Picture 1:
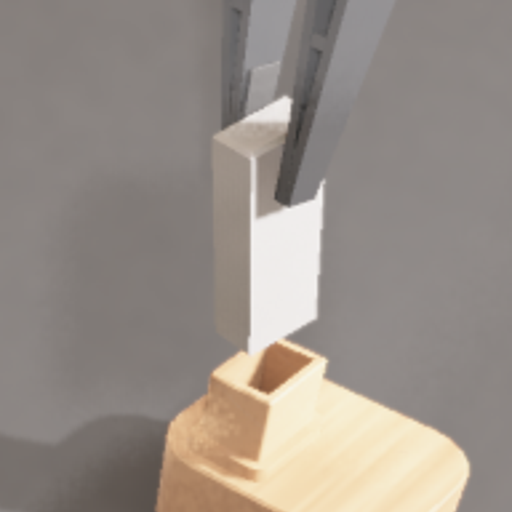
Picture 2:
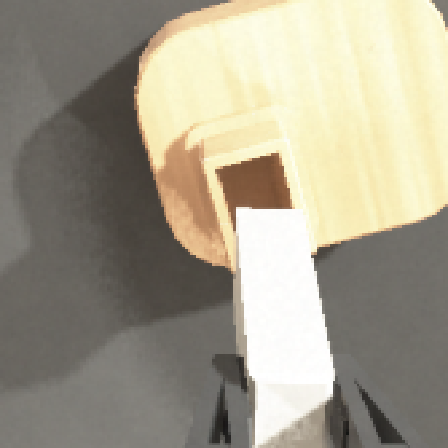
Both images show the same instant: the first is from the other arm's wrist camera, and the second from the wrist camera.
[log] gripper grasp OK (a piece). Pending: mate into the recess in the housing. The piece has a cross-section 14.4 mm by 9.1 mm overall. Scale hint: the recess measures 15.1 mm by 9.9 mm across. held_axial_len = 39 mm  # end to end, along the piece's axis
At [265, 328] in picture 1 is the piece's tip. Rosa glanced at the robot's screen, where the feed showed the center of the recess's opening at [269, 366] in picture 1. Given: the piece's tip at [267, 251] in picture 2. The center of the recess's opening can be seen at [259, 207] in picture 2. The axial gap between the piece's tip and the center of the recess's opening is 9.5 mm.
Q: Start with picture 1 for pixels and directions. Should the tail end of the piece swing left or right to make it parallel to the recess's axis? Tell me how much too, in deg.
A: 8° right
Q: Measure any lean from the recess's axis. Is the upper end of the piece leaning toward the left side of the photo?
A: Yes
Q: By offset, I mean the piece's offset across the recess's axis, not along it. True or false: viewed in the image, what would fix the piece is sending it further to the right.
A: True
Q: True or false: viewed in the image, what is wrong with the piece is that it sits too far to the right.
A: False
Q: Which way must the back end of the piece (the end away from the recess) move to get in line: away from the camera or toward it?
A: Away from the camera
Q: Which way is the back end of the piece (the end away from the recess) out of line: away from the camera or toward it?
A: Toward it
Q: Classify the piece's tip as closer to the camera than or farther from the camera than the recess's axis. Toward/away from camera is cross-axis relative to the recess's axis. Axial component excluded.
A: Closer
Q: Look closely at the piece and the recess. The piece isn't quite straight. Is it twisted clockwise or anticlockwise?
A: clockwise
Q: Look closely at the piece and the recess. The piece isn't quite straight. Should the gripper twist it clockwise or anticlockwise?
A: anticlockwise
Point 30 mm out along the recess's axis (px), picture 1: [301, 213]
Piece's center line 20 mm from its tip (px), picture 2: [276, 331]
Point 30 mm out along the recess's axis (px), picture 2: [277, 279]
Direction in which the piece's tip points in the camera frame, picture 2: [0.01, -0.46, 0.89]
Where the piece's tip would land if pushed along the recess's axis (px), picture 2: [261, 230]
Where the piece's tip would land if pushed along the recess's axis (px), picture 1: [255, 373]
